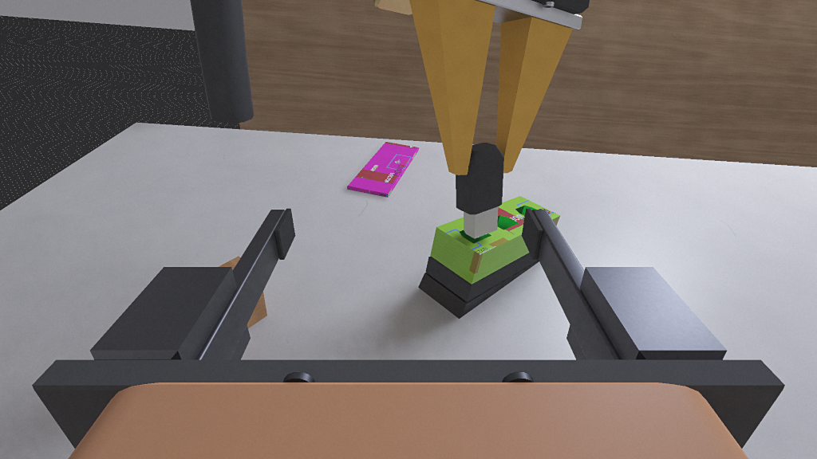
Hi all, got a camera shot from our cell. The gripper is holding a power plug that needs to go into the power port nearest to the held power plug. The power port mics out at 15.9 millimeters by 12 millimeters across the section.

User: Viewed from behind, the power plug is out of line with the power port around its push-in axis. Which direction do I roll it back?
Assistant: Counterclockwise

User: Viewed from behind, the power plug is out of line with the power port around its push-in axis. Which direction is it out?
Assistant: Clockwise

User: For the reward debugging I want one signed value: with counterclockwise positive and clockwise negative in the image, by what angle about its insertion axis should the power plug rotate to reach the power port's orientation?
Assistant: 11°

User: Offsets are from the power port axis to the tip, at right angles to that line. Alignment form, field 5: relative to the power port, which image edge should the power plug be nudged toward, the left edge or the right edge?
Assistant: Left edge

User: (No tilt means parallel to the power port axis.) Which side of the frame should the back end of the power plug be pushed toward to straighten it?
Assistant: Right

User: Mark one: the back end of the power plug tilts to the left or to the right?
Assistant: left
